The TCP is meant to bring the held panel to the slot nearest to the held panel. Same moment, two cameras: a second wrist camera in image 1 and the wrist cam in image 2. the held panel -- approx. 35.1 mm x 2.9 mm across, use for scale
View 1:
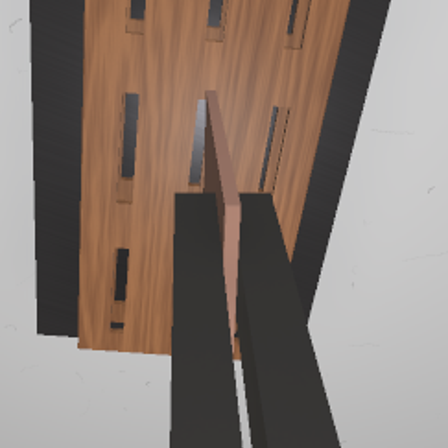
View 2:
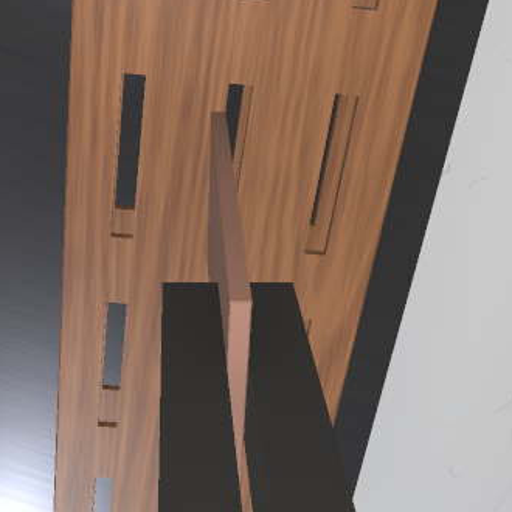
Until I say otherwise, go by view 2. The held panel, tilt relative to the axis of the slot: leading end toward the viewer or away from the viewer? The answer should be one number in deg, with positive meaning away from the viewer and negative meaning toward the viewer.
-2

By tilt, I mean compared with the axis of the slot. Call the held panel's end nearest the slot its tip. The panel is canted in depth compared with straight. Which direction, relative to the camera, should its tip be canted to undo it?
Away from the camera

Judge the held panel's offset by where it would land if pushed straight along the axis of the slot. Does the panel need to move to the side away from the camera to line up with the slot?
No

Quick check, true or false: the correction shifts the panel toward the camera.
True

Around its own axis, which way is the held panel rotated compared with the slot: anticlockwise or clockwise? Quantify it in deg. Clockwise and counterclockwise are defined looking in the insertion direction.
anticlockwise, 6°

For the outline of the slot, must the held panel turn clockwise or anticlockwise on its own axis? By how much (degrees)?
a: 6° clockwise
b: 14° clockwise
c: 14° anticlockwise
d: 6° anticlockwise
a

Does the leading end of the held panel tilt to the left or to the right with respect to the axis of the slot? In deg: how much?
right, 1°
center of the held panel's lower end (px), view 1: [209, 146]
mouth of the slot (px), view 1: [199, 157]
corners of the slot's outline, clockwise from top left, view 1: [198, 99], [215, 100], [200, 210], [185, 208]
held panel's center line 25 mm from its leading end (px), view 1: [214, 181]
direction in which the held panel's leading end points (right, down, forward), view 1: [-0.01, -0.44, 0.90]
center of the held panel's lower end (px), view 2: [215, 188]
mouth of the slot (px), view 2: [229, 169]
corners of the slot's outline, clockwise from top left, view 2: [229, 83], [253, 85], [229, 247], [207, 245]
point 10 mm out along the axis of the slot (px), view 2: [232, 186]
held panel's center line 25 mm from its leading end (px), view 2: [220, 243]
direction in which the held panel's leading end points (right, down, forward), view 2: [0.01, -0.52, 0.86]
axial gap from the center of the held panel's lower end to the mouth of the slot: 1 mm
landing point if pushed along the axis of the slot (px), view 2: [215, 187]
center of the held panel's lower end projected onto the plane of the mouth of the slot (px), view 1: [209, 145]

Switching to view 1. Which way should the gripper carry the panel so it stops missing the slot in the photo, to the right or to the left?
It should carry it to the left.

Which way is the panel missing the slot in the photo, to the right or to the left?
It's missing it to the right.

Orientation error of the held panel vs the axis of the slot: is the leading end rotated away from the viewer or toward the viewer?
away

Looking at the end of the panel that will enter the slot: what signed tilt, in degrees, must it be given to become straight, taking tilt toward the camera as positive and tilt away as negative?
3°
